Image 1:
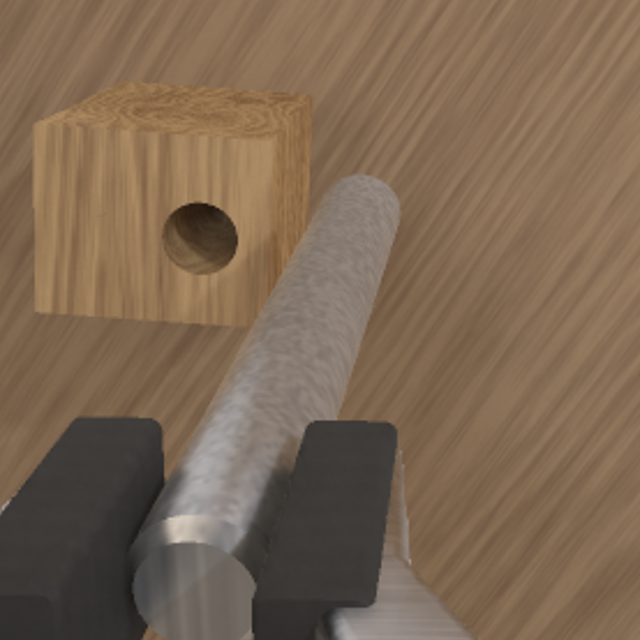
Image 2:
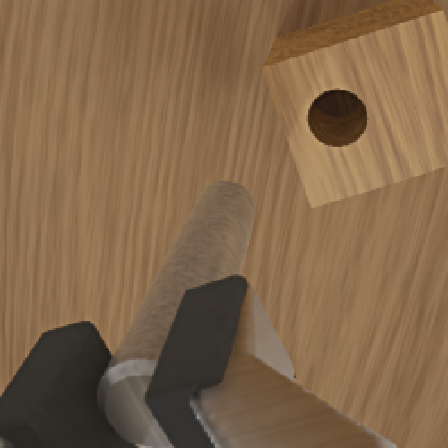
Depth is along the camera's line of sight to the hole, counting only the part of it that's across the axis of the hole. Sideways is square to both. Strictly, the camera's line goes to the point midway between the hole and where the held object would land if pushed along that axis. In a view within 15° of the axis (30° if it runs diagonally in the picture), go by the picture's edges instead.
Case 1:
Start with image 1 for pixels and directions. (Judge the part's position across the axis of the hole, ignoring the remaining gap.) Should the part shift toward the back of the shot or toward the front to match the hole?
Toward the back

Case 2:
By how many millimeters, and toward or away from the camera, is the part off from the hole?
23 mm toward the camera.

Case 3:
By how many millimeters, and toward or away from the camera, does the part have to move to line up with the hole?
23 mm away from the camera.

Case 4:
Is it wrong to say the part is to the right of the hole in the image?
No

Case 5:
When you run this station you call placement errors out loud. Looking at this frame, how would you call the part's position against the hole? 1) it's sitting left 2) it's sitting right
2

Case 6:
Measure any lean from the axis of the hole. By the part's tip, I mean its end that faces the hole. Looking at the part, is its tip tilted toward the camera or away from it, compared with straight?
toward
